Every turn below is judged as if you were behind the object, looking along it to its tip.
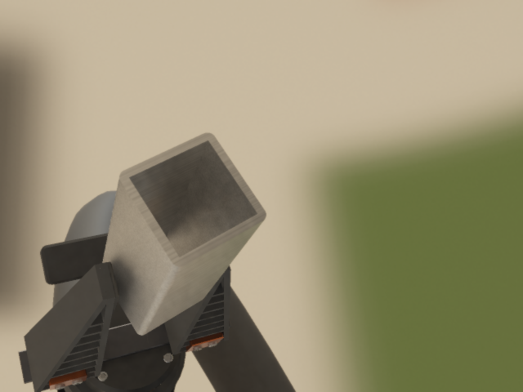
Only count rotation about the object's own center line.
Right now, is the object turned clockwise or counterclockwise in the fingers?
Clockwise
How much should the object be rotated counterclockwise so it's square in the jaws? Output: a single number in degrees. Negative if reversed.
17
